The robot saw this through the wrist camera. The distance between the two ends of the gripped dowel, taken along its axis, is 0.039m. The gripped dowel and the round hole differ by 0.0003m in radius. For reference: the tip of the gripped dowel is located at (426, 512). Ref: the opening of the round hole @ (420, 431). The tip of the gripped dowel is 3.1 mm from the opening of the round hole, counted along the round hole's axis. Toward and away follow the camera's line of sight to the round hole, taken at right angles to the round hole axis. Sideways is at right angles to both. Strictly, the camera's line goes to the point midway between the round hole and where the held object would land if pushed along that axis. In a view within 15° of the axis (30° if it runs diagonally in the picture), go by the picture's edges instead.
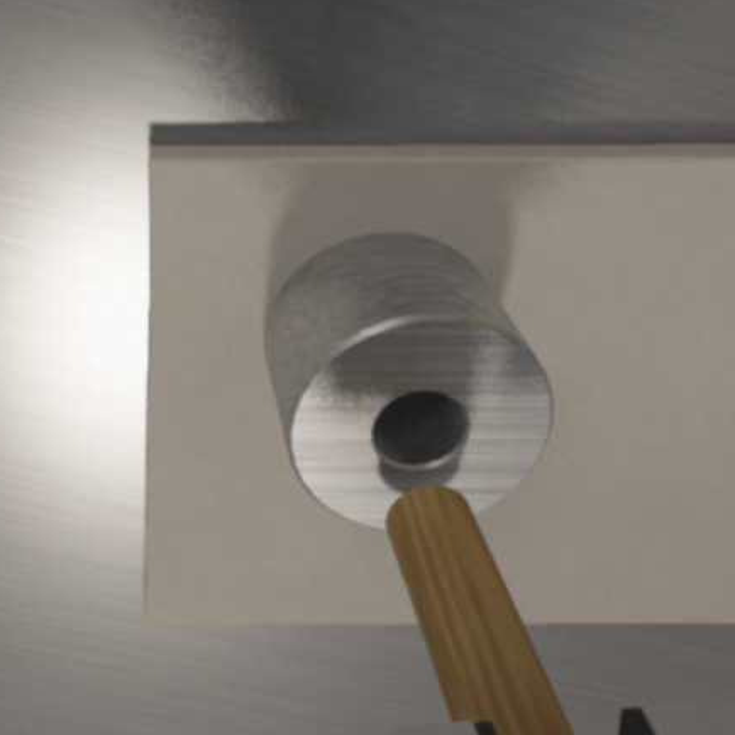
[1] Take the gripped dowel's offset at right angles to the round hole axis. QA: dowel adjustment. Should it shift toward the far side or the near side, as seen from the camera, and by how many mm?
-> Near side, 4.9 mm

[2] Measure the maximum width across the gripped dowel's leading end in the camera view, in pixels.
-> 69 px

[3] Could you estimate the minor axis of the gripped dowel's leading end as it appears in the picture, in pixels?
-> 51 px

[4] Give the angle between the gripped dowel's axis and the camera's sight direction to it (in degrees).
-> 44°

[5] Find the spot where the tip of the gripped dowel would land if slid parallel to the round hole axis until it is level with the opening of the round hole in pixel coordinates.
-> (415, 485)

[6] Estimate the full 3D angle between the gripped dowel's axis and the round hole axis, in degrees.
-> 0°
